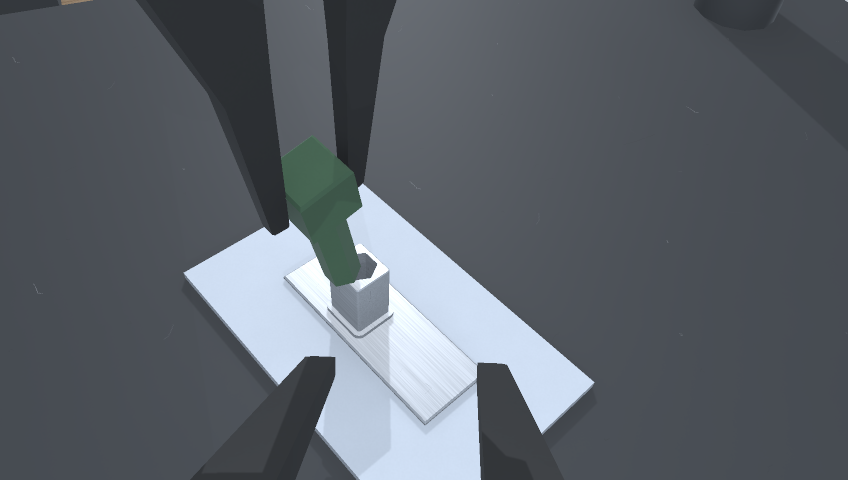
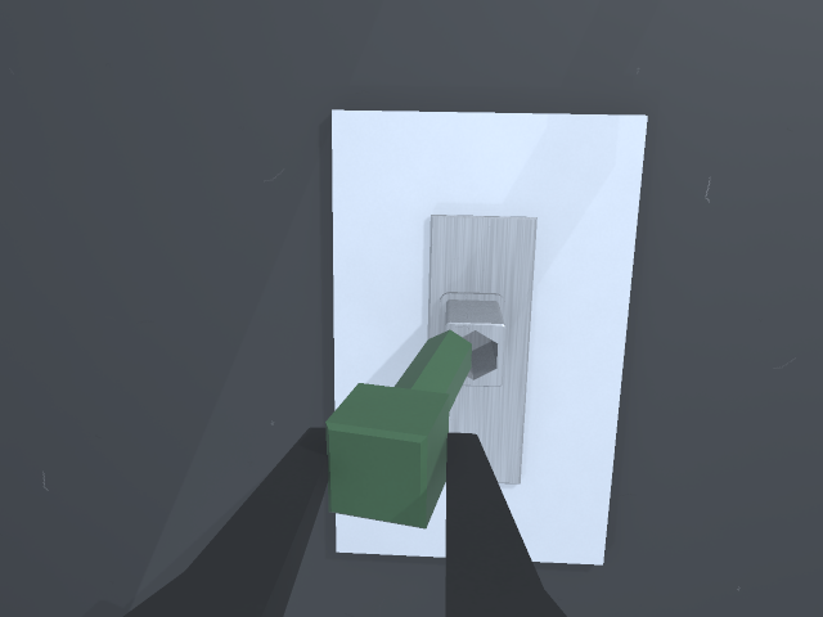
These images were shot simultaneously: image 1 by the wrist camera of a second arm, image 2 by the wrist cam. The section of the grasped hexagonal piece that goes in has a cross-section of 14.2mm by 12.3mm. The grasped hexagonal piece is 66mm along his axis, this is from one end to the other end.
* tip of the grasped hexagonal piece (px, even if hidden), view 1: x=342, y=271
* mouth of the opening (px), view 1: x=358, y=266
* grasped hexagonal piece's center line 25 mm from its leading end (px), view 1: x=331, y=239
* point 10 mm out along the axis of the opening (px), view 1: x=358, y=249
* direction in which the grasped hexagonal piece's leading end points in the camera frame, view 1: [0.06, 0.49, 0.87]
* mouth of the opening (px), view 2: x=474, y=355
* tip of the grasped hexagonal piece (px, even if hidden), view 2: x=450, y=352
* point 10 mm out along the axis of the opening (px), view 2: x=475, y=367
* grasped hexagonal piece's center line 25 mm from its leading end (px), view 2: x=427, y=389
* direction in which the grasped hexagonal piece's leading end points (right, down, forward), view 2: [0.27, -0.30, 0.92]
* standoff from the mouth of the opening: 1 mm
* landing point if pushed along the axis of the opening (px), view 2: x=450, y=350
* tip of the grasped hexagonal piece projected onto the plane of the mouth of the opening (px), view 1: x=343, y=273

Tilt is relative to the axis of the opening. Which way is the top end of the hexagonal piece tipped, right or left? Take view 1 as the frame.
It's tipped left.

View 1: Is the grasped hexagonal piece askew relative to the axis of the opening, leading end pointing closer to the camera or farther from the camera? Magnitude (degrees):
11° farther

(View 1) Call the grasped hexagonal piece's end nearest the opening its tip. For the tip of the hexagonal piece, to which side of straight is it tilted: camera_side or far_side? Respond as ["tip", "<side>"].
["tip", "far_side"]

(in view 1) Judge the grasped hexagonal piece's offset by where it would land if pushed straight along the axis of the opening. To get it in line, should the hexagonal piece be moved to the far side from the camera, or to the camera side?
To the far side from the camera, 3 mm.

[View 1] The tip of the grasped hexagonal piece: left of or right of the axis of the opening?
left

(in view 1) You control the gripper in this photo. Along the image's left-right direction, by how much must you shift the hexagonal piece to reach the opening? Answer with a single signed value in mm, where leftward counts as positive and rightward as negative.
-6 mm

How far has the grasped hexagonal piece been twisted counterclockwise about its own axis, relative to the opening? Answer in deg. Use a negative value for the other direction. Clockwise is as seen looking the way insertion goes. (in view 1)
0
